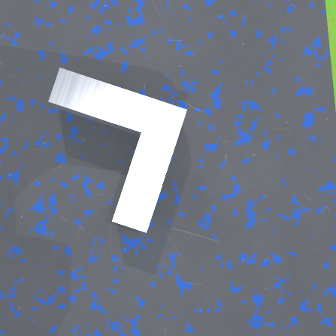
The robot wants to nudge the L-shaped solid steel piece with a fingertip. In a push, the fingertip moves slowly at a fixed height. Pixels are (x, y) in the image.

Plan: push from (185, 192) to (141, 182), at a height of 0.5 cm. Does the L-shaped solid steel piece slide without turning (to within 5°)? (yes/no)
no
